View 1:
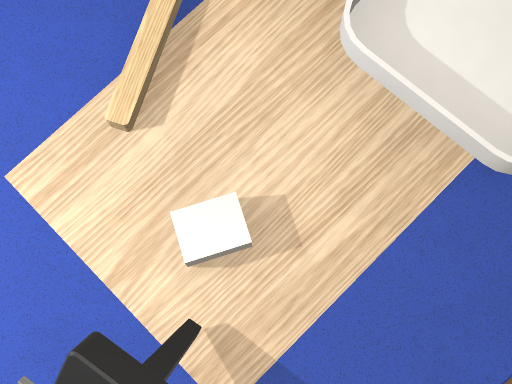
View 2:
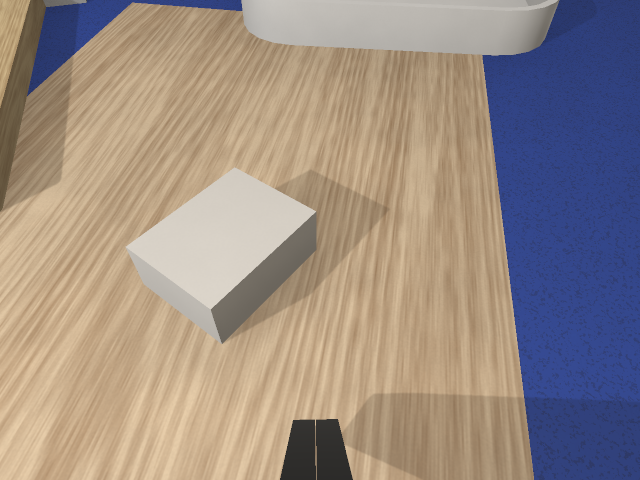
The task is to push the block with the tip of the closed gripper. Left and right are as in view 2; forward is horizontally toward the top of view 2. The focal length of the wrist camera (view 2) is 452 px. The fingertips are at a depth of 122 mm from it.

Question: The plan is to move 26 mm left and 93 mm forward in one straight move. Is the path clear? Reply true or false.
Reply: false
